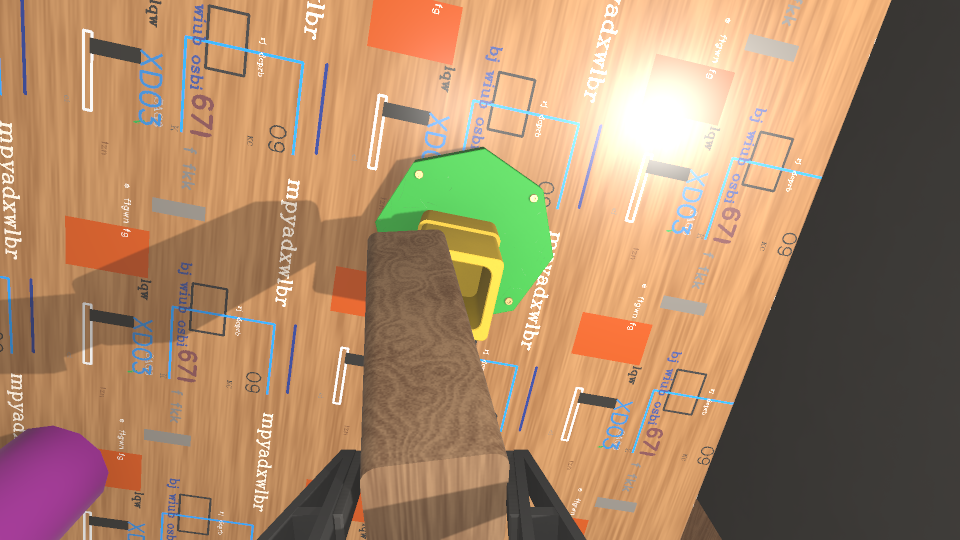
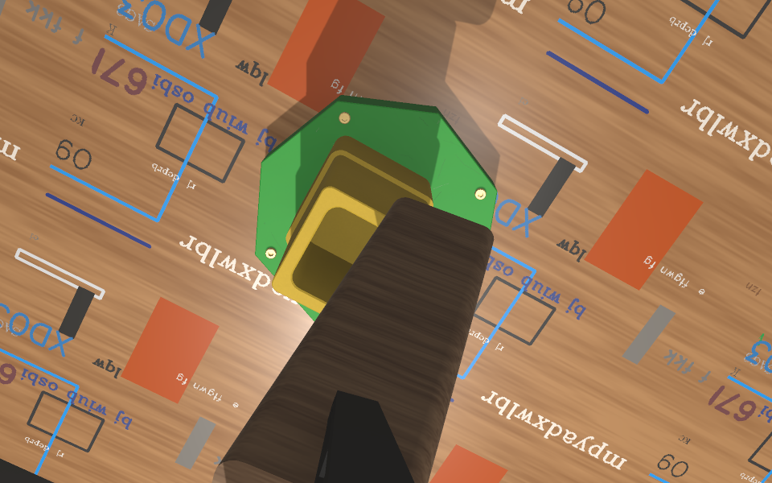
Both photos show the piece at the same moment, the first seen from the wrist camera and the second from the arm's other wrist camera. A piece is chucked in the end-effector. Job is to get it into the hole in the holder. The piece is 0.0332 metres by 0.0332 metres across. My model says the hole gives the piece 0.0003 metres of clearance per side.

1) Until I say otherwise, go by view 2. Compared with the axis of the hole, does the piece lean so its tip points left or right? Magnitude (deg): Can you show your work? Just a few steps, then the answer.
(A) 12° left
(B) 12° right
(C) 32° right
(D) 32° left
Tip at (430, 257)
50 mm back along its center line: (395, 336)
If it were straight, that would be at (438, 325)
The difference has a component of 42.5 px left
At about 3.93 px/mm, that's 42.5 / 3.93 = 10.8 mm
Its rear end leans asin(10.8 / 50) = 12° that way, so its tip points right
Final answer: B

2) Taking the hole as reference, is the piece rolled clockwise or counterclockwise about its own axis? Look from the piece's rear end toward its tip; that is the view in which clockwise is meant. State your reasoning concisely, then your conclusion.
Across its tip, its midline runs from (381, 239) to (479, 276)
Matched to the hole, that would run from (385, 230) to (475, 285)
So it's rolled about 12° counterclockwise
Final answer: counterclockwise

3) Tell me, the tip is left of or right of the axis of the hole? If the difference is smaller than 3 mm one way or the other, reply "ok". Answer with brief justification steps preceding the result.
Tip at (430, 257), hole at (352, 266)
Gap along the axis ≈ 22.3 mm
Pushed straight in, it lands at (427, 235)
Its miss has a component of 74.7 px right
Scale that way ≈ 2.87 px/mm
Offset = 74.7 / 2.87 = 26.0 mm
Final answer: right

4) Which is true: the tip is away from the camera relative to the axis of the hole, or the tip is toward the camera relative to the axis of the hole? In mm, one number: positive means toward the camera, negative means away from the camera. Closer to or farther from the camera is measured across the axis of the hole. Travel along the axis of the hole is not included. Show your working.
View 2: tip at (430, 257), hole at (352, 266)
View 1: tip at (408, 265), hole at (452, 294)
Let g be the gap along the axis, d the offset away from view 2's camera, and s the offset to the right in view 2
s ≈ 26.0 mm
In view 2 it looks -6.7 mm out along the axis: 0.36 g + 0.92 d - 0.13 s = -6.7
In view 1 it looks -12.2 mm out along the axis: 0.34 g - 0.29 d - 0.9 s = -12.2
Solving: g = 22.4 mm, d = -12.4 mm
Final answer: 12.4

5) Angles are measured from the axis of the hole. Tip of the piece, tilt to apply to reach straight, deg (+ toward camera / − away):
-5°

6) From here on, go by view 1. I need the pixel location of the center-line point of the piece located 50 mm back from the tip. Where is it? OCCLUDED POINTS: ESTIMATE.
(415, 329)

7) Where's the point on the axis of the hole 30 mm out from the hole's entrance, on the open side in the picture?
(451, 317)

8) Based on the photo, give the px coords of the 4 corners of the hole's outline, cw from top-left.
(424, 255), (493, 268), (478, 331), (412, 319)

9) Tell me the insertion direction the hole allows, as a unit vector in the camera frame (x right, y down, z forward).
[-0.04, -0.29, 0.96]

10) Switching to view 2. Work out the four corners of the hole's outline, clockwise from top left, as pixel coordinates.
(332, 202), (418, 249), (370, 326), (287, 282)

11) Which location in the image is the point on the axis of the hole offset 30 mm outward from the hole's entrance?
(346, 300)

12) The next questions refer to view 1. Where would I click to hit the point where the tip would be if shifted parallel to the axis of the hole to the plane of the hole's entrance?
(412, 252)
